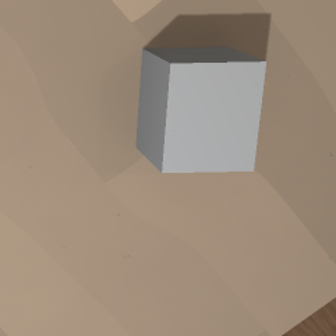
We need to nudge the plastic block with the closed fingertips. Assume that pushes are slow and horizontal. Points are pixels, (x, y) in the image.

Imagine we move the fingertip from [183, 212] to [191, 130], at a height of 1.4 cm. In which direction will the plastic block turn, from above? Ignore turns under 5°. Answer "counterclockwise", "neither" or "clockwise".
neither
